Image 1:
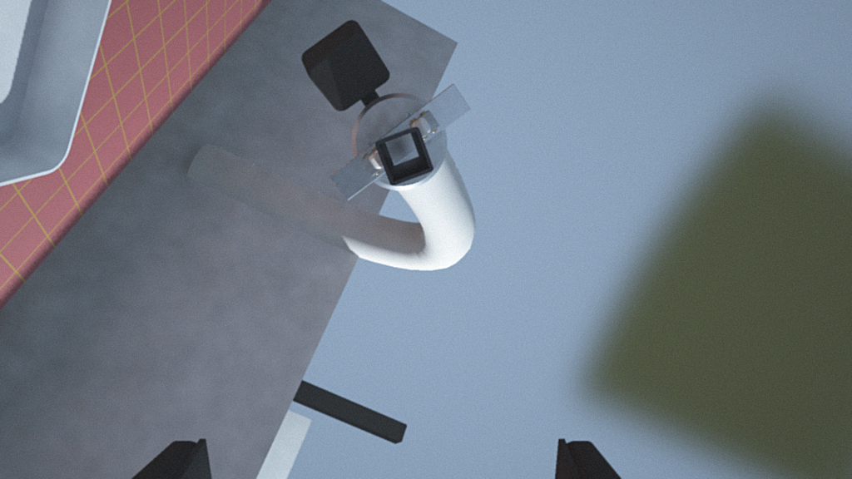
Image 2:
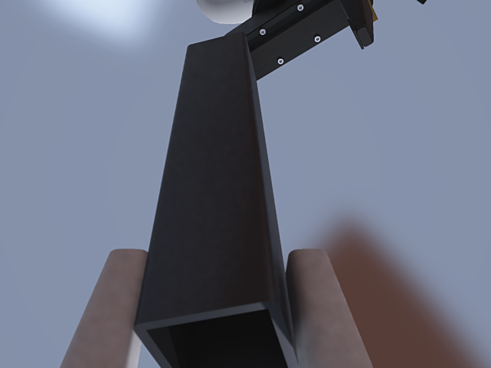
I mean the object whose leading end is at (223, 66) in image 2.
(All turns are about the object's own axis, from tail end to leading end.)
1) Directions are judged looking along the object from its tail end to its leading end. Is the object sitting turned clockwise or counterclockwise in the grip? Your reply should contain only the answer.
counterclockwise
